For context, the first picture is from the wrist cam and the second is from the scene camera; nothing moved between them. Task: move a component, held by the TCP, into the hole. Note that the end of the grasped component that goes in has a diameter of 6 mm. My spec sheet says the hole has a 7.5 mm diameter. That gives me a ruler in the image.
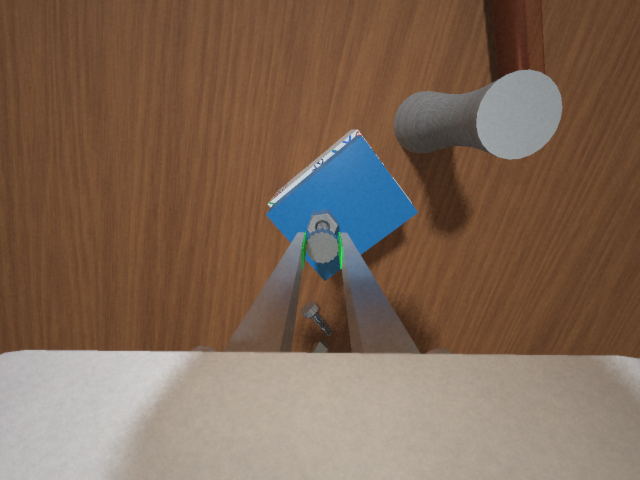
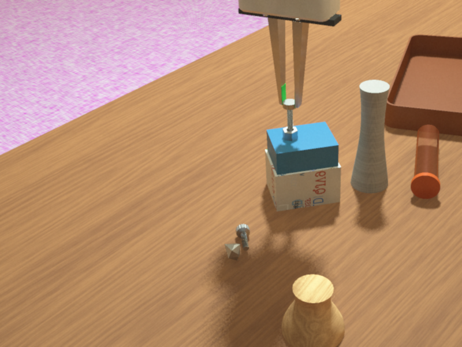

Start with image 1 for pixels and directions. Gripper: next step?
It's lined up and straight, so guide it straight in.
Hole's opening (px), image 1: (322, 227)
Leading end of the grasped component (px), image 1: (322, 227)
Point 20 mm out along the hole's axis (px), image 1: (322, 239)
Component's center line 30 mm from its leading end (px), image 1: (322, 247)
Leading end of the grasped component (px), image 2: (290, 128)
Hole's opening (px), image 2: (290, 129)
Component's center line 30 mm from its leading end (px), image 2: (289, 102)
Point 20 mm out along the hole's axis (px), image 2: (289, 112)
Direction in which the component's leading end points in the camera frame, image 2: [0.07, 0.83, 0.55]
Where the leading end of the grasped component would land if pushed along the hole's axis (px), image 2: (290, 129)
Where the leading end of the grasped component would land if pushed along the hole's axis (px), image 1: (322, 227)
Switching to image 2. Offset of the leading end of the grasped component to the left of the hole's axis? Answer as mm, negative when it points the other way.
-0.2
